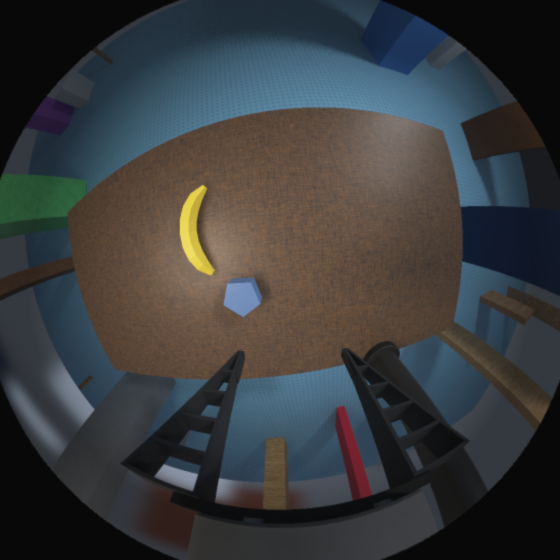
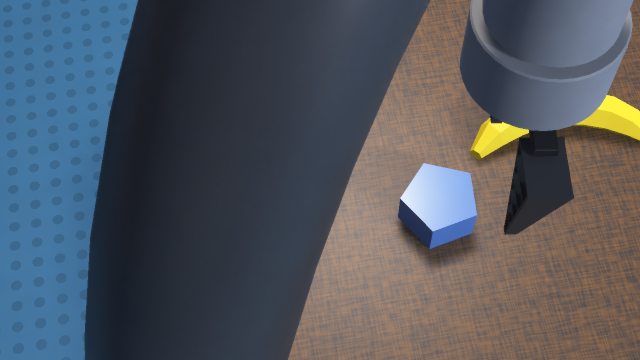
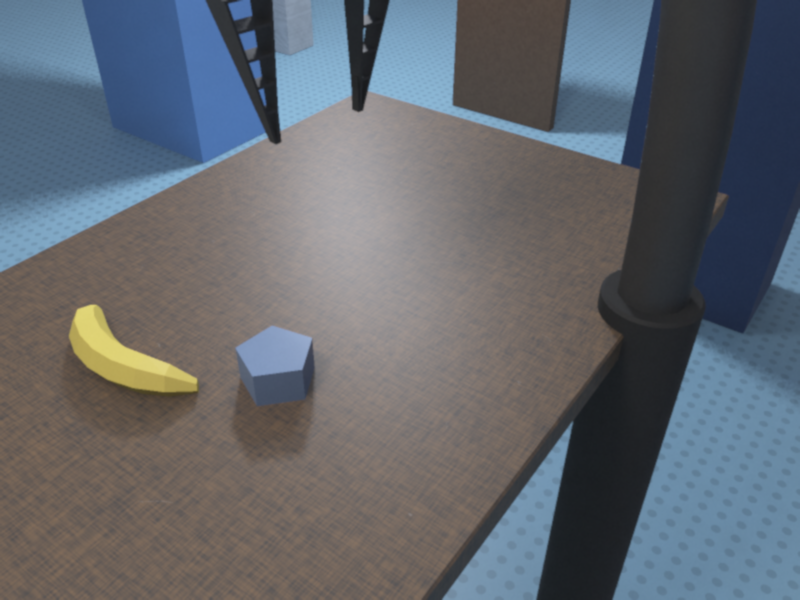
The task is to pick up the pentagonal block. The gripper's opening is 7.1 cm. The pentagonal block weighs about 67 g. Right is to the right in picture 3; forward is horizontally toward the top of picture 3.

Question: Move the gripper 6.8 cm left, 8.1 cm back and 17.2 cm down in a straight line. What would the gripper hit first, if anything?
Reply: The pentagonal block
